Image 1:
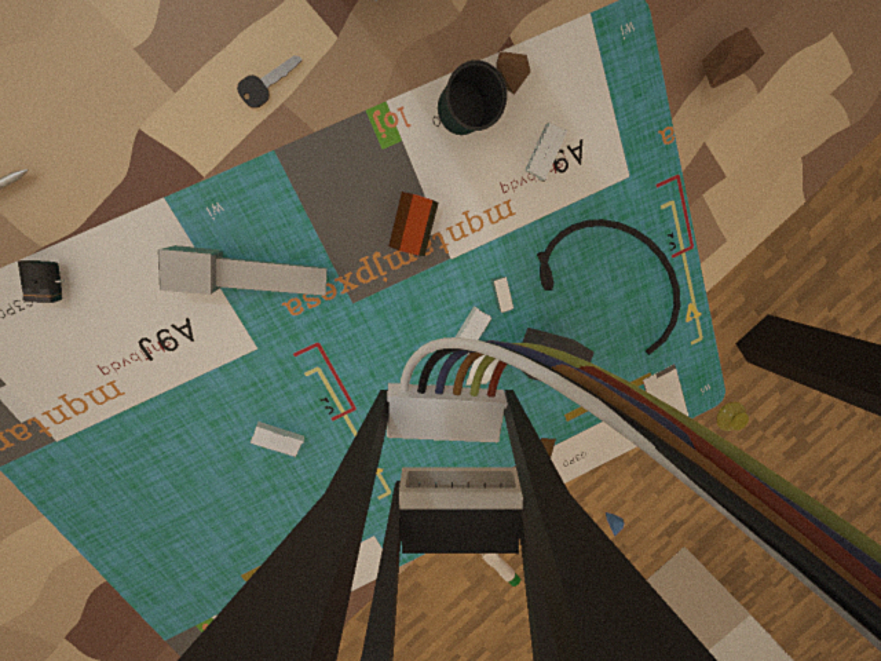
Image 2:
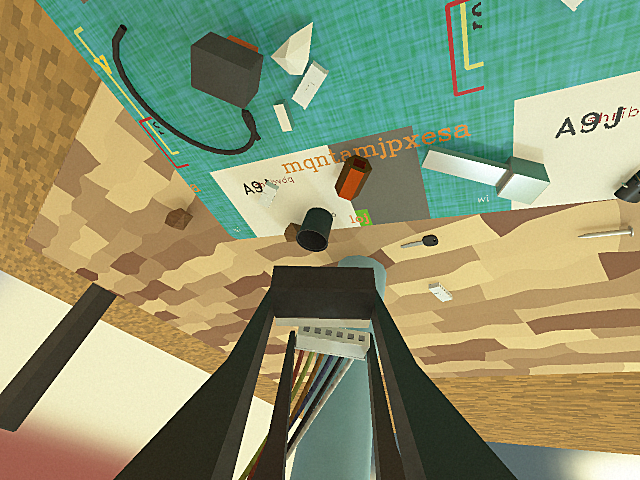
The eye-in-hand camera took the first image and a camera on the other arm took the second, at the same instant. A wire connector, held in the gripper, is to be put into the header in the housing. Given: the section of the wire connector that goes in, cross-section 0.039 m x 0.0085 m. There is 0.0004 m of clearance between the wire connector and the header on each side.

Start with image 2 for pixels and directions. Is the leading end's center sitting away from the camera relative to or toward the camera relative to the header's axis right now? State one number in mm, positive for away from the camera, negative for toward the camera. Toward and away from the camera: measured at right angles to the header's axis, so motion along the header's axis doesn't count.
1
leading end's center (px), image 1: (442, 433)
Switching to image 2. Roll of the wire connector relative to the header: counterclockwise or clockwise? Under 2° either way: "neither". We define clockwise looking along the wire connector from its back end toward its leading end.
counterclockwise
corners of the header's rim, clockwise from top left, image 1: (407, 470), (512, 471), (516, 488), (405, 487)
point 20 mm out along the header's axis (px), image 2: (322, 334)
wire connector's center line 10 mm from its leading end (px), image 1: (445, 408)
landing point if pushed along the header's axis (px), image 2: (335, 314)
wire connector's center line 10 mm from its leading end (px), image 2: (331, 342)
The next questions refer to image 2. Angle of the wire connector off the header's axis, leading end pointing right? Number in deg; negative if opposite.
7
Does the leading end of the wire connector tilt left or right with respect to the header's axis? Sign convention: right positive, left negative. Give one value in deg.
7
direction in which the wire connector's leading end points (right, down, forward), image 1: [-0.11, 0.93, 0.35]
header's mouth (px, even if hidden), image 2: (322, 314)
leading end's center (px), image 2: (334, 333)
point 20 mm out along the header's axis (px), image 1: (460, 433)
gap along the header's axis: 20 mm
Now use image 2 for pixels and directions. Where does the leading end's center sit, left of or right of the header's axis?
right
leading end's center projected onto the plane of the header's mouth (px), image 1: (442, 478)
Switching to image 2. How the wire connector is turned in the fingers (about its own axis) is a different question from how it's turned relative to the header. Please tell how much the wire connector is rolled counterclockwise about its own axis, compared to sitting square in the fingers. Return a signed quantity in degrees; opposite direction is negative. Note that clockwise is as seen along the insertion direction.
6
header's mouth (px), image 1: (460, 479)
